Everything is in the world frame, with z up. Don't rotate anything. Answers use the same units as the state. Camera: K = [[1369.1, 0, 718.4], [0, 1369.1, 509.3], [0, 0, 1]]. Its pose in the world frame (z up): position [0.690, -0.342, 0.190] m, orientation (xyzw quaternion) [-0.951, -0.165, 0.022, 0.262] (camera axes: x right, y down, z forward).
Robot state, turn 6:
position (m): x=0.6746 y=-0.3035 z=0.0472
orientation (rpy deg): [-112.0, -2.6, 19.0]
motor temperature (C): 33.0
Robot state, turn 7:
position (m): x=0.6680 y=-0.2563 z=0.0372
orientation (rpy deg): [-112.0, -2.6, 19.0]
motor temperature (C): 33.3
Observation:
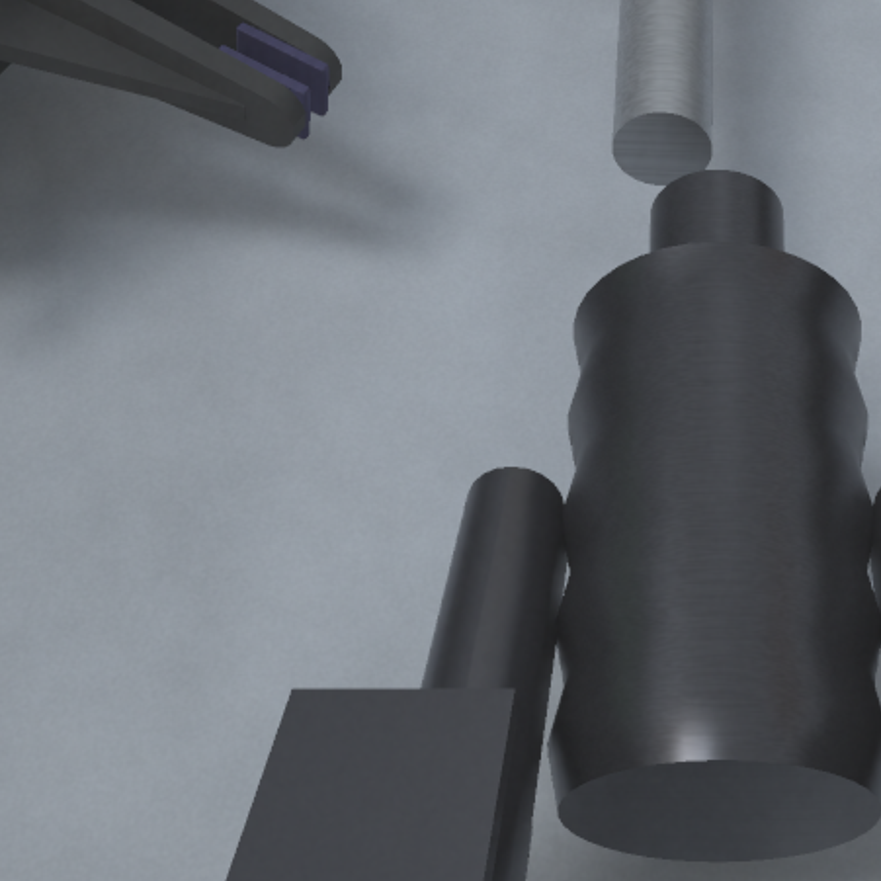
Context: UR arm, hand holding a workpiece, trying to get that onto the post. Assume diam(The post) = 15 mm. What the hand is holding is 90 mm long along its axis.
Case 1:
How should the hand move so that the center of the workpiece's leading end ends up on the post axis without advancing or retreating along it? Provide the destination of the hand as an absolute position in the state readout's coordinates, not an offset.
x=0.6602 y=-0.2590 z=0.0389
